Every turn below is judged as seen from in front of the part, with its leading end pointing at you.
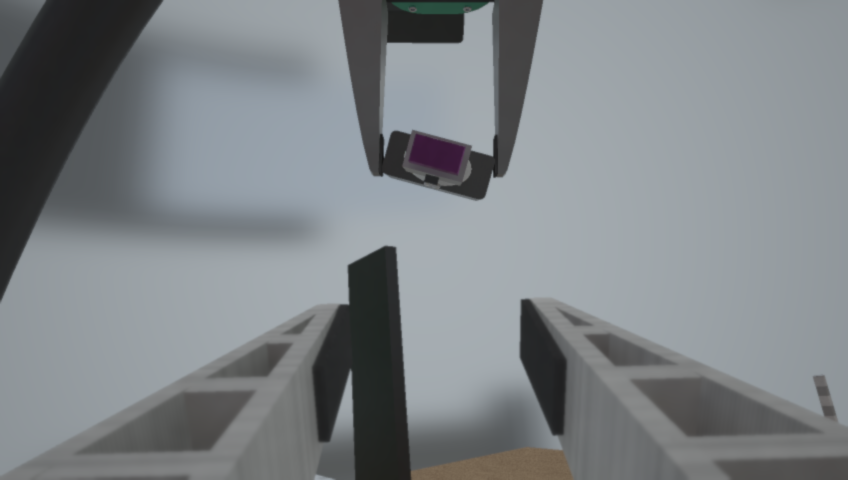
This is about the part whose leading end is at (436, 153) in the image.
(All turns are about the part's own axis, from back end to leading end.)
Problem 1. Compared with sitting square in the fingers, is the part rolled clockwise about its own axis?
Yes

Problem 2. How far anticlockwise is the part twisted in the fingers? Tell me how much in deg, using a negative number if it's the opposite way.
-14.5

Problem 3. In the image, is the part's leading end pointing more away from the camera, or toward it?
Toward
